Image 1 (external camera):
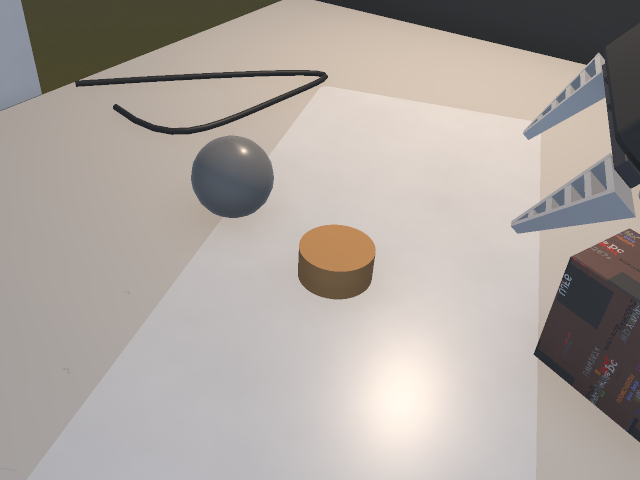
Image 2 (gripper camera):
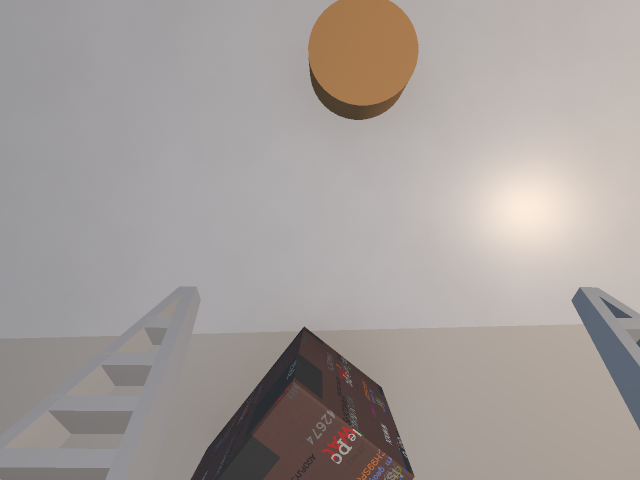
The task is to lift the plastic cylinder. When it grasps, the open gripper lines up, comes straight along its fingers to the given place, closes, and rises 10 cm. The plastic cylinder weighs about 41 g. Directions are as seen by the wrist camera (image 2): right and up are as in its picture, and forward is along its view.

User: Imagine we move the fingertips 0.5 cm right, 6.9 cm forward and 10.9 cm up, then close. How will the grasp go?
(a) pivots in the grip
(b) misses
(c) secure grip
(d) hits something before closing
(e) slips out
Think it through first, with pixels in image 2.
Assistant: Open fingertips: [260, 23] and [484, 22]
Their height above the table: 2.9 cm
Way in: clear.
Between the pads: nothing. They close 0.6 cm short of it.
Answer: b
